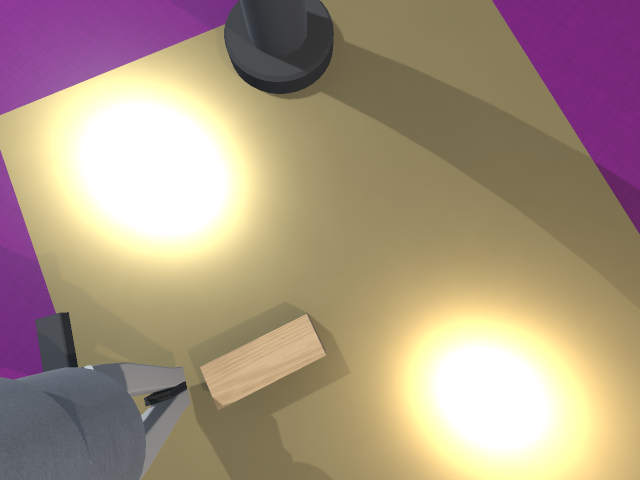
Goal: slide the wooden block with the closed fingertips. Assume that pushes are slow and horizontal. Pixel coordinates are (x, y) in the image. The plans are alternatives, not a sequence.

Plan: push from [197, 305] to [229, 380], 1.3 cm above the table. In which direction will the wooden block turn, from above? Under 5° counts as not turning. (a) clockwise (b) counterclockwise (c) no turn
b

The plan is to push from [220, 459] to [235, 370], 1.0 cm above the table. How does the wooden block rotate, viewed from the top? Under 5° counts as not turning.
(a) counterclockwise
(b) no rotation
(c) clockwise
c

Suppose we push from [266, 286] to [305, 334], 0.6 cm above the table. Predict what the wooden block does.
It slides, and turns clockwise by about 35° (seen from above).

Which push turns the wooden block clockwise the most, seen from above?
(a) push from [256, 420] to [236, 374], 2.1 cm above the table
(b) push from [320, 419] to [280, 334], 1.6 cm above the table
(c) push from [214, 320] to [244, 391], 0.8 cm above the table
(a)

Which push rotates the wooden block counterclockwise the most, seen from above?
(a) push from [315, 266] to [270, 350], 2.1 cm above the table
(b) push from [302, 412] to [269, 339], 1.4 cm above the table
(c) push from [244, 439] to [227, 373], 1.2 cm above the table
(b)
